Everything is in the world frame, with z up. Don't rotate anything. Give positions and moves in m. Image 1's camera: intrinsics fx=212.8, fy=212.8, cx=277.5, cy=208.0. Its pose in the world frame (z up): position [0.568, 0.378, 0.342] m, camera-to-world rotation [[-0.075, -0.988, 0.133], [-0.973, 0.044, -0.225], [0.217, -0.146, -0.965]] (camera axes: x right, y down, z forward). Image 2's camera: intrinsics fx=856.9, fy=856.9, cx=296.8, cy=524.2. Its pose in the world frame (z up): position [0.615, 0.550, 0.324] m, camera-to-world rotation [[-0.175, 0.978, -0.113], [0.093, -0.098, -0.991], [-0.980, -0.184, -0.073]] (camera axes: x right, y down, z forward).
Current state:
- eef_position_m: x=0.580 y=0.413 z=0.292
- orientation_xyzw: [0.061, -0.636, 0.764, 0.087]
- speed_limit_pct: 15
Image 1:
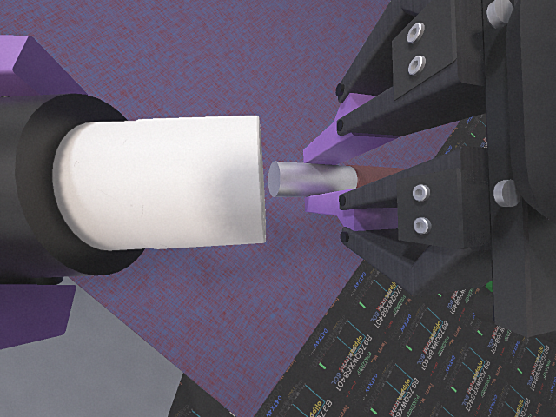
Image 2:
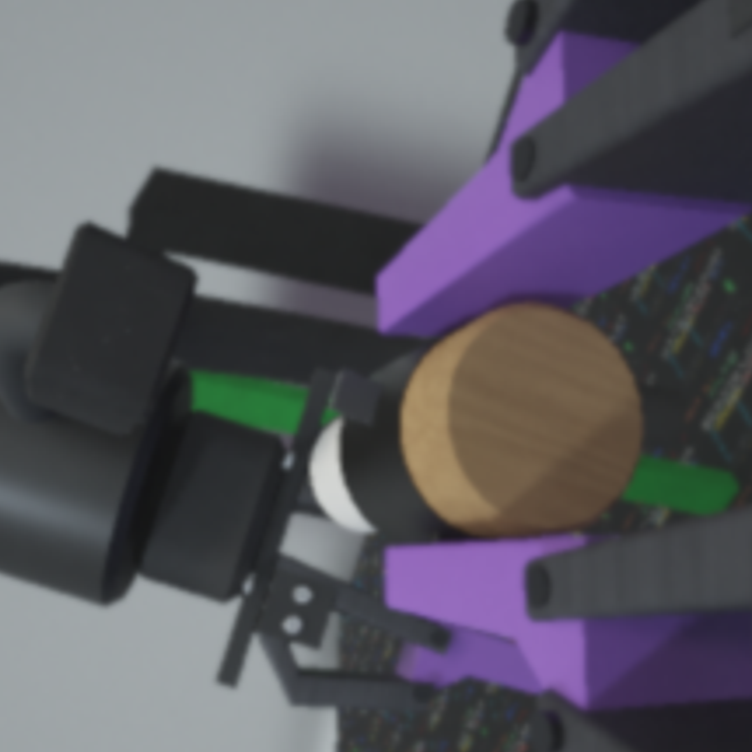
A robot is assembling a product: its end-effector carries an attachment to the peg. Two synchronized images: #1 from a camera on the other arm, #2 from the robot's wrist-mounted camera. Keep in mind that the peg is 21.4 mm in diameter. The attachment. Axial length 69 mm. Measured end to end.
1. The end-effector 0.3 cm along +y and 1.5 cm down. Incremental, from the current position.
x=0.000 y=0.003 z=-0.015
